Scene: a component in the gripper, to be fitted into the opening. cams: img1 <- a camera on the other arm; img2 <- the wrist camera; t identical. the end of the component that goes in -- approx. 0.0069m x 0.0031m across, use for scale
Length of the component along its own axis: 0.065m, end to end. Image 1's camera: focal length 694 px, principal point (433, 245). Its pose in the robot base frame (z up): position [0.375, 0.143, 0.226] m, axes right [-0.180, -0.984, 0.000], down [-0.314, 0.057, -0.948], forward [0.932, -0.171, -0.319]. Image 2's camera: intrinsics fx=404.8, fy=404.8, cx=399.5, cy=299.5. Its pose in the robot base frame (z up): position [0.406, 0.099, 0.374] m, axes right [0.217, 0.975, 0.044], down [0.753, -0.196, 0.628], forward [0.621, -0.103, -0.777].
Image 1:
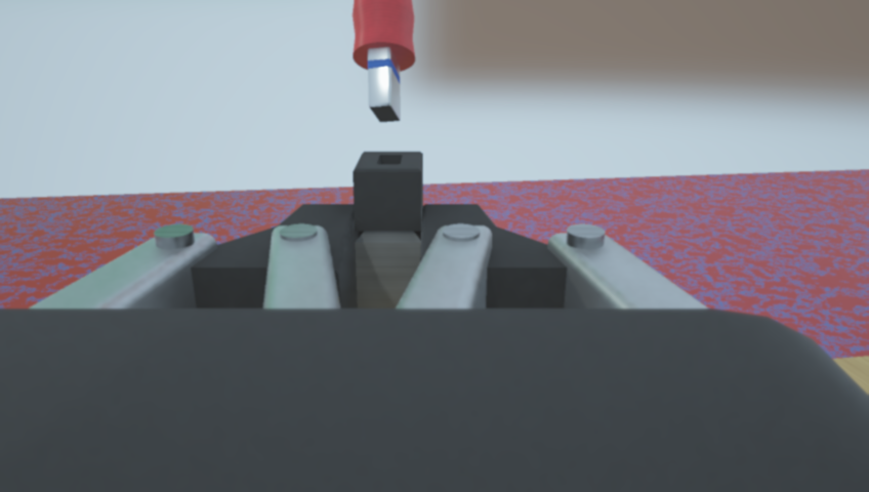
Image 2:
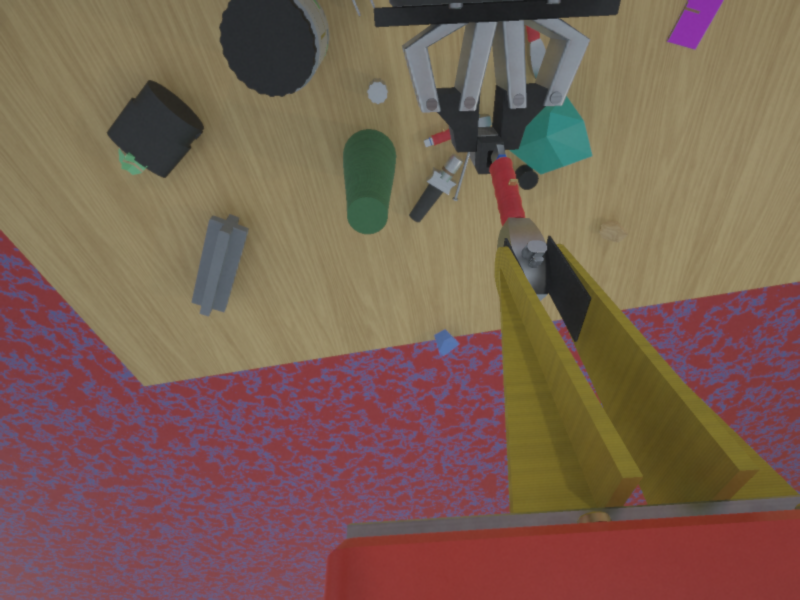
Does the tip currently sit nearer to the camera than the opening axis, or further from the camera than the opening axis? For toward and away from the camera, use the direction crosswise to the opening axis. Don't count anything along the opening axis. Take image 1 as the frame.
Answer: Nearer
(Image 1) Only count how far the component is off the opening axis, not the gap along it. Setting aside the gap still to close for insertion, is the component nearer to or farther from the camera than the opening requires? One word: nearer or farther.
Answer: nearer
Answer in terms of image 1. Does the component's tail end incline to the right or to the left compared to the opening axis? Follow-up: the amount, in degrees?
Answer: 0°
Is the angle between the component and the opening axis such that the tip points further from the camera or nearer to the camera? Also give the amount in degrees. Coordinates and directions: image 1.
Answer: Nearer, 28°
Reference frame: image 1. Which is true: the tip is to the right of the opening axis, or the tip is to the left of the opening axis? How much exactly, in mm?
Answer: Left, 0.5 mm
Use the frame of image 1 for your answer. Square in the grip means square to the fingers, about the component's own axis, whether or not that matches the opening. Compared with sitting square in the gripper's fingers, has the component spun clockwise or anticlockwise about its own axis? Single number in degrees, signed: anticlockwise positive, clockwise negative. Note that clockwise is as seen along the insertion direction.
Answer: -9
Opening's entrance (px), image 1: (389, 159)
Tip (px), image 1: (385, 114)
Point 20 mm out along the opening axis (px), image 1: (386, 16)
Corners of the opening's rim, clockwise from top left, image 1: (379, 154), (402, 154), (400, 164), (376, 164)
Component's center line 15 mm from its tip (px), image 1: (383, 11)
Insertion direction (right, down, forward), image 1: [0.00, 0.95, 0.32]
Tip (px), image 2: (497, 150)
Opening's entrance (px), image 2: (491, 159)
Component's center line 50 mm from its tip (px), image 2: (522, 260)
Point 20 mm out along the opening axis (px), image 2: (502, 177)
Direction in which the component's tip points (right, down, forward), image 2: [-0.08, -0.91, 0.40]
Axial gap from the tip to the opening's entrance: 7.4 mm
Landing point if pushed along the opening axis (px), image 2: (492, 144)
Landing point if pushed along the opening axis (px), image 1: (386, 167)
